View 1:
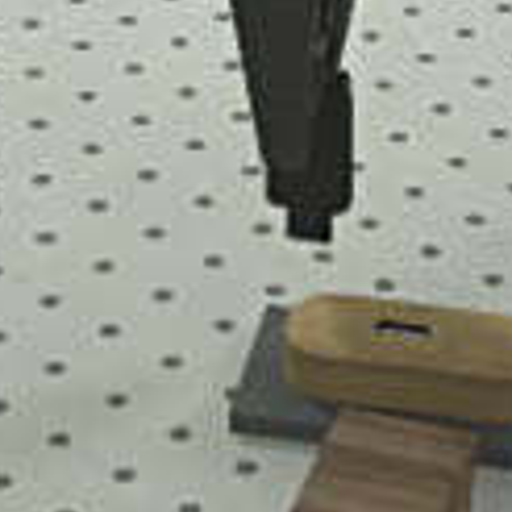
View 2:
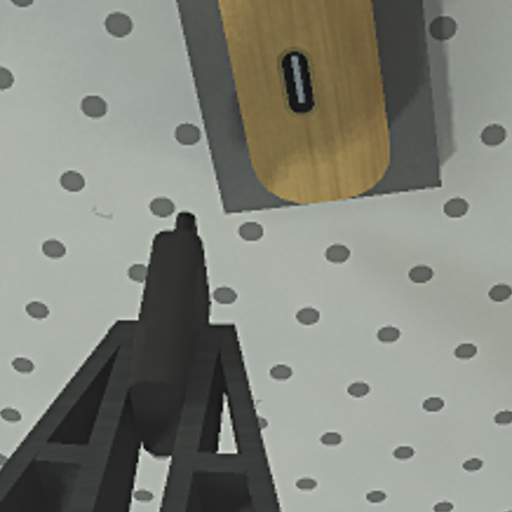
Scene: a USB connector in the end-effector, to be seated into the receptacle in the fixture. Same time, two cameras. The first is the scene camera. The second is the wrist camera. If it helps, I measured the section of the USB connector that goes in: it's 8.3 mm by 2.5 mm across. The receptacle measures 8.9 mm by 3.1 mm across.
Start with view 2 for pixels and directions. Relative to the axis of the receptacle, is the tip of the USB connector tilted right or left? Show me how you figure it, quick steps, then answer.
Tip at [188, 234]
30 mm back along its center line: [162, 409]
If it were straight, that would be at [171, 403]
The difference has a component of 9.6 px left
At about 9.17 px/mm, that's 9.6 / 9.17 = 1.0 mm
Its back end leans asin(1.0 / 30) = 2° that way, so its tip points right
=> Right
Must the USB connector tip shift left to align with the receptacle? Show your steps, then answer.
Tip at [188, 234], receptacle at [298, 83]
Gap along the axis ≈ 3.3 mm
Pushed straight in, it lands at [190, 219]
Its miss has a component of 100.1 px left
Scale that way ≈ 7.89 px/mm
Offset = 100.1 / 7.89 = 12.7 mm
=> No
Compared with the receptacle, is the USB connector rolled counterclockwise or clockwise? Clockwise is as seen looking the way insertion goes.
Clockwise
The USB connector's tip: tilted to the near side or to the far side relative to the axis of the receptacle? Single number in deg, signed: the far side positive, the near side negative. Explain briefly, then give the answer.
If it were straight, the USB connector would be seen about 39° from end-on
It's seen about 41° from end-on
Its back end leans 41 - 39 = 2° to the far side, so its tip points to the near side
=> -2
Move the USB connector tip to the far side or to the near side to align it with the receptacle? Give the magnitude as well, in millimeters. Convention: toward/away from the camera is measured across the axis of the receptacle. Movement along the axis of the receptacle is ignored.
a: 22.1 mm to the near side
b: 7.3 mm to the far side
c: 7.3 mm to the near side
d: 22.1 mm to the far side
a
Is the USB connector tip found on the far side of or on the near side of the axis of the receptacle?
Far side
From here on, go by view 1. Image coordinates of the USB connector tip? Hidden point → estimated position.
[308, 239]
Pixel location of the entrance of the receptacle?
[402, 328]
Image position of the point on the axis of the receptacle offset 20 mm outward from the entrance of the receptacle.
[408, 225]
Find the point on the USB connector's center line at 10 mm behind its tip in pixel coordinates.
[309, 187]
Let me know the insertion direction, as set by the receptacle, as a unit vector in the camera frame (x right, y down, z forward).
[-0.04, 0.85, 0.52]
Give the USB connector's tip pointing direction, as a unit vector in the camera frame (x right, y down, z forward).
[-0.02, 0.88, 0.48]
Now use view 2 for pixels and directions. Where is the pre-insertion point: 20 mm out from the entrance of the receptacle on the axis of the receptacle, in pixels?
[300, 178]
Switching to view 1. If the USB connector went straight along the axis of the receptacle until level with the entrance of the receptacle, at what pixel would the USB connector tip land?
[308, 255]
